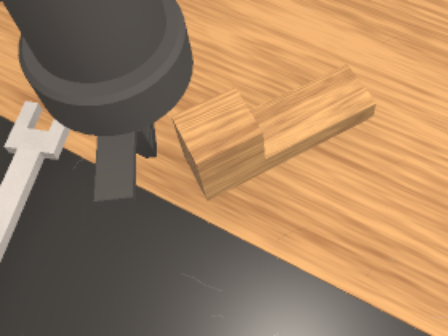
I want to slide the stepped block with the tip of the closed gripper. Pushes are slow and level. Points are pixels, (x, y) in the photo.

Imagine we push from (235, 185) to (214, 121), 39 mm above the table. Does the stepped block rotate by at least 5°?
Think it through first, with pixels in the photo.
In the photo, it goes mostly up.
The center of mass is at (258, 132). Projected to the push's height, it's at (256, 115).
The push's line passes left of the center of mass.
Pushing up, left of the center of mass, turns it clockwise.
Answer: Yes
